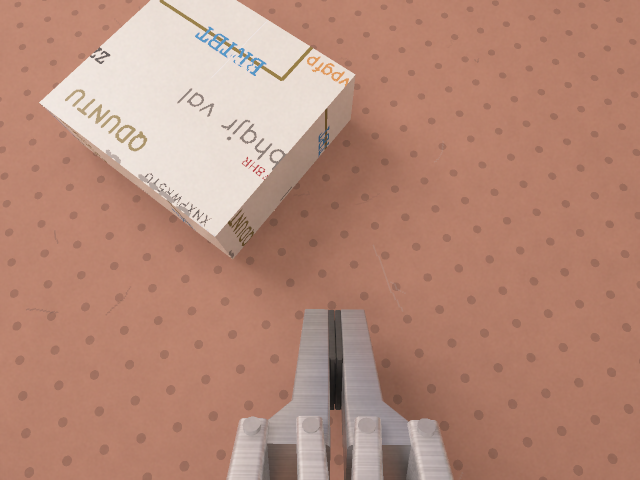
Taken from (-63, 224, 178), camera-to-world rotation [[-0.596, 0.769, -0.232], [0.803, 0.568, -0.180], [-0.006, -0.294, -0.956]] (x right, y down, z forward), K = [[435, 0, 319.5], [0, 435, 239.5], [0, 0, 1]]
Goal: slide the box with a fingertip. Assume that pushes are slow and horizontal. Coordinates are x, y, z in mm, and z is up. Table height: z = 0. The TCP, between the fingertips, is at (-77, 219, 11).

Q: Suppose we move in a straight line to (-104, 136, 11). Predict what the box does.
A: It slides, and turns clockwise by about 15° (seen from above).

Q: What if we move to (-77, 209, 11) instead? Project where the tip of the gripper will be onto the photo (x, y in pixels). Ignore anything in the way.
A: (313, 318)

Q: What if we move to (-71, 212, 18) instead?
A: (308, 334)

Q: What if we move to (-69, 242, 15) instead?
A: (373, 392)
